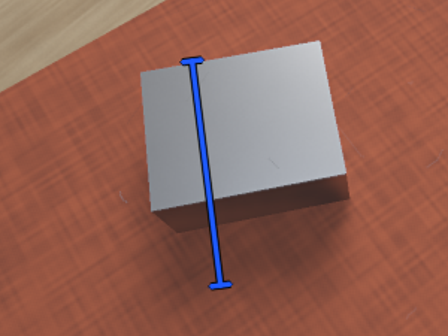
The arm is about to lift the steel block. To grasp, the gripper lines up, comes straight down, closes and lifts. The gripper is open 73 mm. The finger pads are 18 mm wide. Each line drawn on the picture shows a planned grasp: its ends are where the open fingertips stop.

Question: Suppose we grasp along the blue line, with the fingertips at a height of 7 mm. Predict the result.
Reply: It's held firmly, and lifts cleanly.
